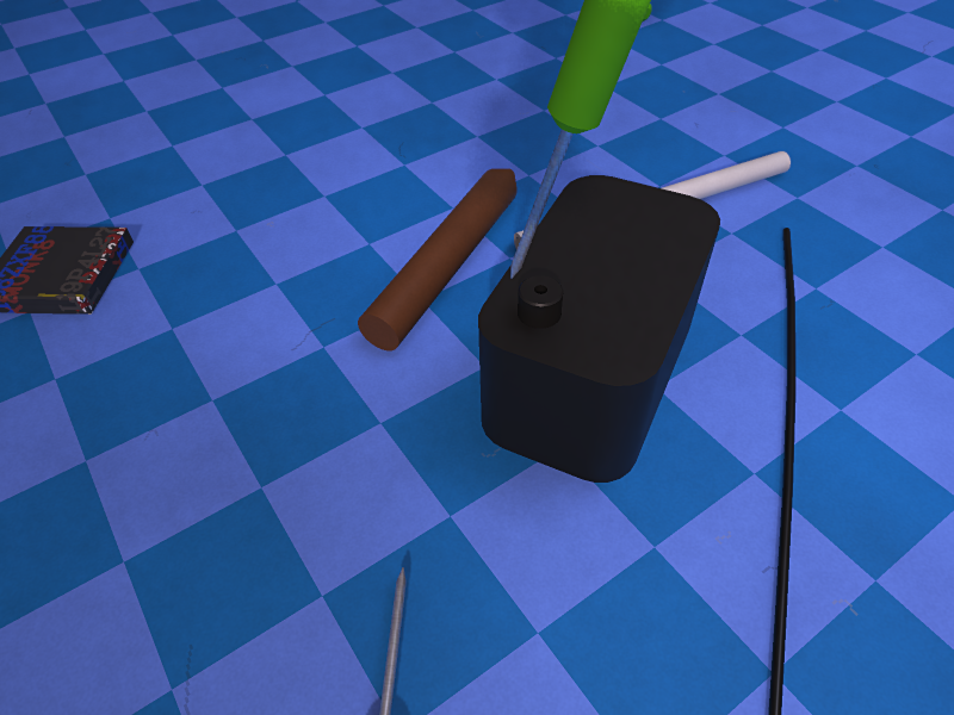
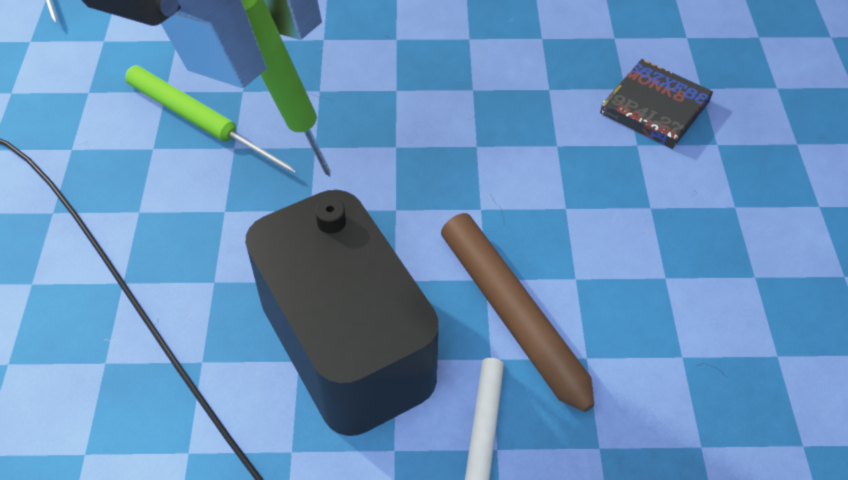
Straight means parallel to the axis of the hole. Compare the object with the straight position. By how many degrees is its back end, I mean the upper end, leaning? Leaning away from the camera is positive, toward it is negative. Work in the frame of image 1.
+2°
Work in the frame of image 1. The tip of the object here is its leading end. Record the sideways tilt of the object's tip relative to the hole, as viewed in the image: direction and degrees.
Left, 15°
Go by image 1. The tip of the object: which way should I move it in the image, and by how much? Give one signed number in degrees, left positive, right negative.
-15°
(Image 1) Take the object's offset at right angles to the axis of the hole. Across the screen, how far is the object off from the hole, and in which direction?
6 mm to the left
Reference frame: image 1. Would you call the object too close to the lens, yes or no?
Yes
